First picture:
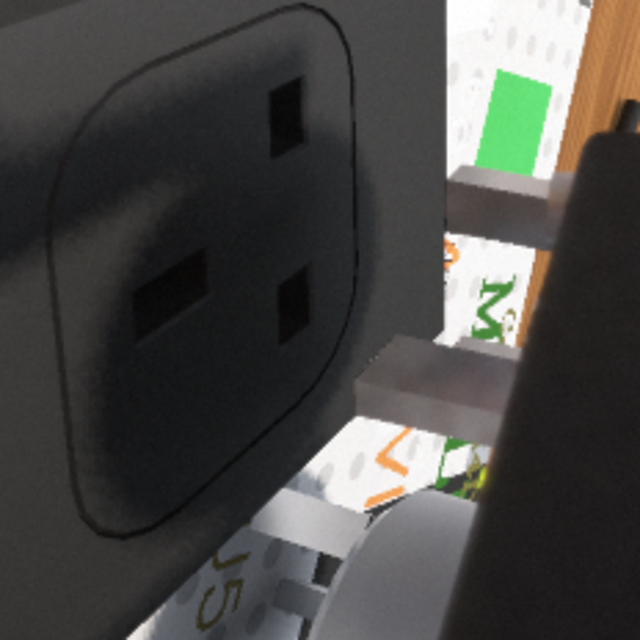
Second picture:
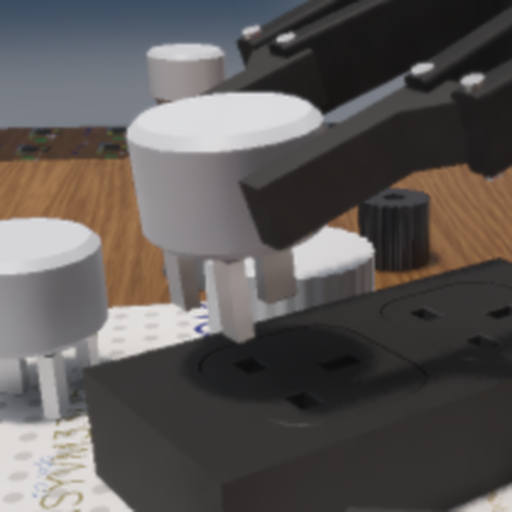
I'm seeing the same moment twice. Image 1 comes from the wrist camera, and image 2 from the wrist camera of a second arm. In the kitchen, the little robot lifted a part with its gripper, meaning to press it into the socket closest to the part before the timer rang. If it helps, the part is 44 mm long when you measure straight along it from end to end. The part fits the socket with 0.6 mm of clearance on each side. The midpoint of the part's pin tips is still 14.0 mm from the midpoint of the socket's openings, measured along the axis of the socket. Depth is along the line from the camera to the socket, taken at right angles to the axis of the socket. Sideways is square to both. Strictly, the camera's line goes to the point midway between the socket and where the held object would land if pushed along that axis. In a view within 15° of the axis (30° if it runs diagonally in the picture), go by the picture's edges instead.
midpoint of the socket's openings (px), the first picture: (230, 257)
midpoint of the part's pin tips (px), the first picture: (409, 331)
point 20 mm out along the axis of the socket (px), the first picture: (409, 303)
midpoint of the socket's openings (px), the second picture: (312, 370)
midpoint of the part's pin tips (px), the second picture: (249, 308)
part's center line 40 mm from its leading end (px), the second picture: (226, 130)
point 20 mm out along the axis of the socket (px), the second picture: (309, 287)
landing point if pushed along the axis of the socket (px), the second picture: (252, 365)
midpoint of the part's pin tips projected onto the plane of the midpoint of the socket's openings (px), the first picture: (295, 300)
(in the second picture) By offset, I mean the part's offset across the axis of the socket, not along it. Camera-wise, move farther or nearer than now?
Nearer
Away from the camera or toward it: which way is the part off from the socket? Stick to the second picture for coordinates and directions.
away
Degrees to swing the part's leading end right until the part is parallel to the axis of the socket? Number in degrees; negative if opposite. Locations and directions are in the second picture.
-4
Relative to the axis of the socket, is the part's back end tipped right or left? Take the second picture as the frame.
left
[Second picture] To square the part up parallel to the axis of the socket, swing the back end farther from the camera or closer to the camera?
farther
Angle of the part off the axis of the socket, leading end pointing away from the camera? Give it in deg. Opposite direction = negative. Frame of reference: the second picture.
2
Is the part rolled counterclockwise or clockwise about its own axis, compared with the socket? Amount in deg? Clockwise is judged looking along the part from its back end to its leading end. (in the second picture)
counterclockwise, 1 degree
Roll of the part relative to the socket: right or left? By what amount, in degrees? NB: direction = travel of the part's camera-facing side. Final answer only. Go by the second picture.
right, 1 degree
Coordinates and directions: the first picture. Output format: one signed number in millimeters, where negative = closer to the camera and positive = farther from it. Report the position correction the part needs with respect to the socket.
-13.6
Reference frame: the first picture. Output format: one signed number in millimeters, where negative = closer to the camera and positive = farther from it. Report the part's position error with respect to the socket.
13.6
